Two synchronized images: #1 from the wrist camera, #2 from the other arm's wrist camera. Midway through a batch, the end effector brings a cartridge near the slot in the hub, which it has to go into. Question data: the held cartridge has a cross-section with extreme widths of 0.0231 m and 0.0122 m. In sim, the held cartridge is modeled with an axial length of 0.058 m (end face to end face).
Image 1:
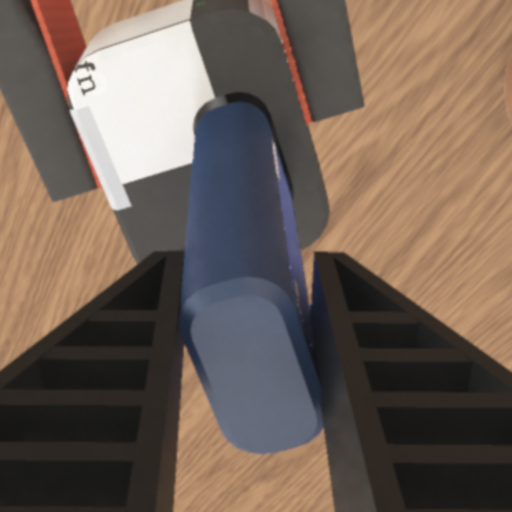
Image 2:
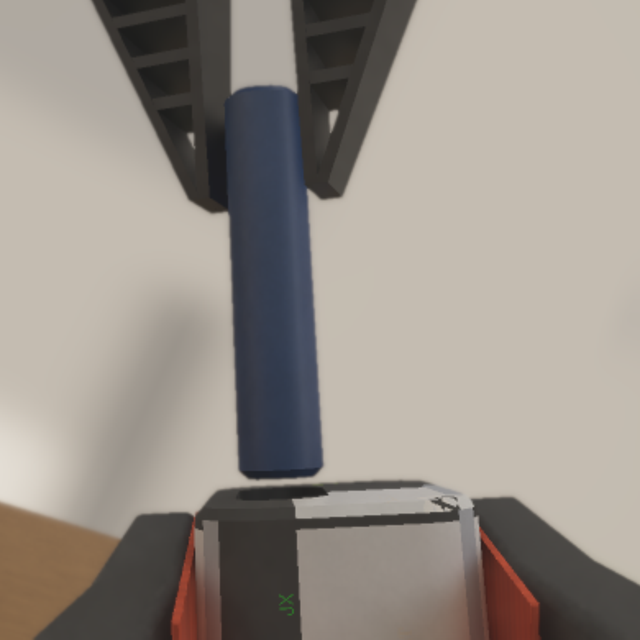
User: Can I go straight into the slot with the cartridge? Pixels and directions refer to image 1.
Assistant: Yes. It's lined up and straight, so guide it straight in.

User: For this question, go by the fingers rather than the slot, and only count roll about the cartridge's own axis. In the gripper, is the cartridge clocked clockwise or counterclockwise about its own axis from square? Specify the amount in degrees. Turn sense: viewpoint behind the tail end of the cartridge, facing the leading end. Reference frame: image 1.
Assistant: 18 deg counterclockwise

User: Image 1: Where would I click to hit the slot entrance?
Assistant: [244, 161]

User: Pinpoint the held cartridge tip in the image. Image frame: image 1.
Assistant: [244, 166]

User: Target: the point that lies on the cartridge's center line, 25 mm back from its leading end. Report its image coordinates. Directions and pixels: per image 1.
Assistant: [248, 236]

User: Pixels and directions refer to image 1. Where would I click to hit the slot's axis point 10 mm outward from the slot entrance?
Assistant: [245, 185]

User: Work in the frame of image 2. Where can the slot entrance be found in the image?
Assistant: [281, 492]

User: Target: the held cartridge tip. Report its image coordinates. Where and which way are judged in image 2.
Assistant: [280, 475]

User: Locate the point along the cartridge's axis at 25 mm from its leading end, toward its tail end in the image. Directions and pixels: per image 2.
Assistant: [272, 309]

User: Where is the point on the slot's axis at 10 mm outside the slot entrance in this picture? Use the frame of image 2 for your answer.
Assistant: [278, 424]

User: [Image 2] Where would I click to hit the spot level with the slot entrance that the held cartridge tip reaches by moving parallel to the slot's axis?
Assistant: [281, 492]

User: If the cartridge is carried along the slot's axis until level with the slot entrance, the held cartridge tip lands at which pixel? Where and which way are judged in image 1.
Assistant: [244, 161]

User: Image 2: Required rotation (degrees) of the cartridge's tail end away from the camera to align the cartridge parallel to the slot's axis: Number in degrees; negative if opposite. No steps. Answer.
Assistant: 0
